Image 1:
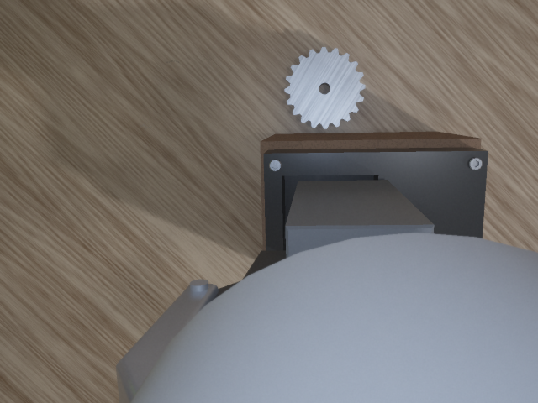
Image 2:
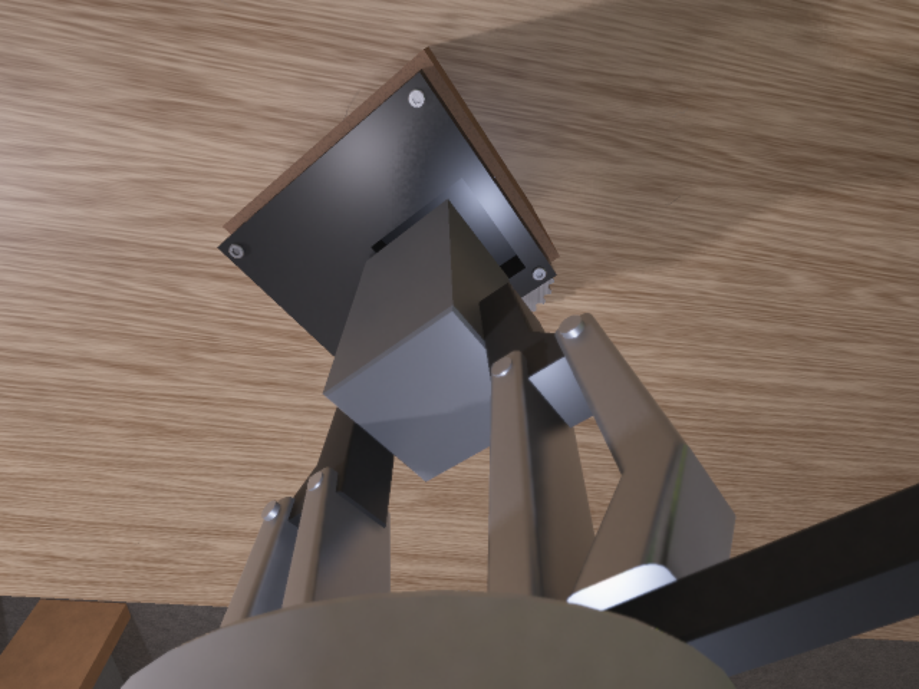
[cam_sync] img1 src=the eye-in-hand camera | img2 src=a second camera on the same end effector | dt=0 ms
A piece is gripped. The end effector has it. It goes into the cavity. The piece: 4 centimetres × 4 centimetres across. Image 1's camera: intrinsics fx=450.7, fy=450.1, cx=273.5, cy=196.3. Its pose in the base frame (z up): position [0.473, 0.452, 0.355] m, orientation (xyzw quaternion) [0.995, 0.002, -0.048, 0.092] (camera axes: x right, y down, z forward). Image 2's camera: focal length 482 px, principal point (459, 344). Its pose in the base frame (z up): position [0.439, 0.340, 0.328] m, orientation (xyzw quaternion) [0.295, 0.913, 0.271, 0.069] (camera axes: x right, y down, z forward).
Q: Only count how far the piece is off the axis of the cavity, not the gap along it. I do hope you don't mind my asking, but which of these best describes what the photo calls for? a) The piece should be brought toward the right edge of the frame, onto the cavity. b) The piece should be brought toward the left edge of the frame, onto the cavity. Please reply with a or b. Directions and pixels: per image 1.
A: b

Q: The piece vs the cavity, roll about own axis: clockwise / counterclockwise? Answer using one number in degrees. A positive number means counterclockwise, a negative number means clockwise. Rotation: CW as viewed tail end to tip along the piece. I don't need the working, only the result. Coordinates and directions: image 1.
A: +1

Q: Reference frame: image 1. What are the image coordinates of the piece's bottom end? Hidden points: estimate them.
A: (342, 223)

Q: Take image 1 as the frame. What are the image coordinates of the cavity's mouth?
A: (329, 222)

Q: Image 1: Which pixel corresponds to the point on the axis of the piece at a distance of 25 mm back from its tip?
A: (345, 237)

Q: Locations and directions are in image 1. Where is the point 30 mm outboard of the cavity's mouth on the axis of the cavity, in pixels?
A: (331, 239)

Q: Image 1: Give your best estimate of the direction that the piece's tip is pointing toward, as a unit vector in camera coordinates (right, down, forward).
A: [0.09, -0.18, 0.98]

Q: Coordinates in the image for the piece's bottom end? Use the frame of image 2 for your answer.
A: (438, 269)

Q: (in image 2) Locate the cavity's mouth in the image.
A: (449, 257)

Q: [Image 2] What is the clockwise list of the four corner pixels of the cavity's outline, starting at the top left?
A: (370, 247), (462, 177), (526, 267), (439, 324)

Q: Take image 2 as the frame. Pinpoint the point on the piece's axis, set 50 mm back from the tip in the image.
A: (438, 334)

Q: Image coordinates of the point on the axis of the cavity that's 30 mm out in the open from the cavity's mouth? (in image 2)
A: (451, 290)

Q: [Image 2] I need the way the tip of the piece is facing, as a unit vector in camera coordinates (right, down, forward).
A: [-0.03, -0.54, 0.84]

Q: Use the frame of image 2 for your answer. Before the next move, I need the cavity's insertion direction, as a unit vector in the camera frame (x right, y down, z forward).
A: [-0.03, -0.54, 0.84]

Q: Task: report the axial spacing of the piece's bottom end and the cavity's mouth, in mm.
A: 2.9 mm

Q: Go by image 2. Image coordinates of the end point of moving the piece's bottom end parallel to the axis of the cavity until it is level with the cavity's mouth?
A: (438, 266)

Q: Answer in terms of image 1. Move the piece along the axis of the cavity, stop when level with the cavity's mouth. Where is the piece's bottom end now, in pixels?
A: (342, 221)

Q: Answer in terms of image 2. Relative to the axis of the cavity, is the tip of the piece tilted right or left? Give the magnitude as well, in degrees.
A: 0 deg
